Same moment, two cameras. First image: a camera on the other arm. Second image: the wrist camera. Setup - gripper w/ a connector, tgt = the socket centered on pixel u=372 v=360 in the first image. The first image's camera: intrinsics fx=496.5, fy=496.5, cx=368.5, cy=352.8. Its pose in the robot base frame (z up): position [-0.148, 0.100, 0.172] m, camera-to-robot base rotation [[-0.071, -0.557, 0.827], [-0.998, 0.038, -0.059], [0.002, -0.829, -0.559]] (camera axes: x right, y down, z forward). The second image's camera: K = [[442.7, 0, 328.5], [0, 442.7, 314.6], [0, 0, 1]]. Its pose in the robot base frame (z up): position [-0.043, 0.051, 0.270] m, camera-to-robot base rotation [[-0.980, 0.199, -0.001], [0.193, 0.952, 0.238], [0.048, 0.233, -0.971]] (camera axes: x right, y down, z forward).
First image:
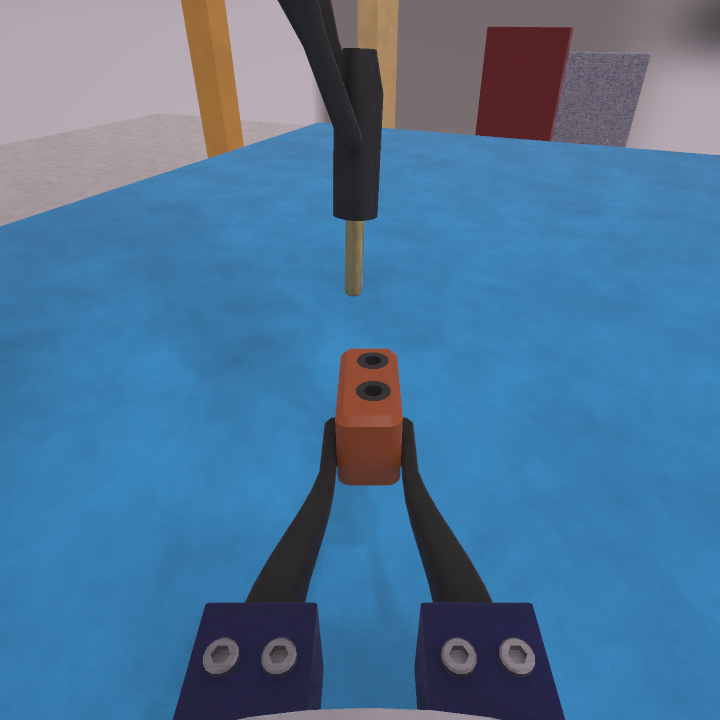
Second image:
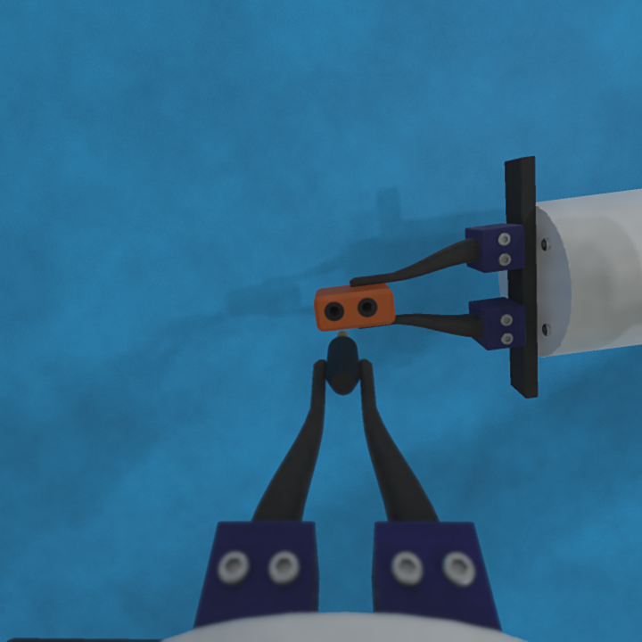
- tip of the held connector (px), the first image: [353, 294]
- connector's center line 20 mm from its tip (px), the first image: [355, 205]
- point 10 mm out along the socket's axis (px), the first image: [373, 325]
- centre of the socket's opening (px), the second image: [334, 311]
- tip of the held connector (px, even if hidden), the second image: [342, 335]
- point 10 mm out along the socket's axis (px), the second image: [334, 317]
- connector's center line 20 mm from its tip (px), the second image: [342, 351]
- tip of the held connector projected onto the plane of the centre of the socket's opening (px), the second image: [341, 322]
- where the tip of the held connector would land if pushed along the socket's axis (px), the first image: [354, 365]
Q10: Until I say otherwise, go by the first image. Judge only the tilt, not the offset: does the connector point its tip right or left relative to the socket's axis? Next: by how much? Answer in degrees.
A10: 2.4 degrees left
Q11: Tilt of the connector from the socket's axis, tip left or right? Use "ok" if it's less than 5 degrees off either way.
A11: ok
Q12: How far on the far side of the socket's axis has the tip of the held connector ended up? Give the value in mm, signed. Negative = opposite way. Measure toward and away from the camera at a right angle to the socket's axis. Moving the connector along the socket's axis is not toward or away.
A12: -2.2
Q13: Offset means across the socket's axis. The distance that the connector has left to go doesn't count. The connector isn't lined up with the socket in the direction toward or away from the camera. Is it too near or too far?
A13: Too near
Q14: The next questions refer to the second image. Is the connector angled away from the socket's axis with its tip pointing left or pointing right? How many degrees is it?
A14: 1.3 degrees right
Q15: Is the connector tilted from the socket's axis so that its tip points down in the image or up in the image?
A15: down
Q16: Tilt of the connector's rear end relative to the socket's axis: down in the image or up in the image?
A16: up
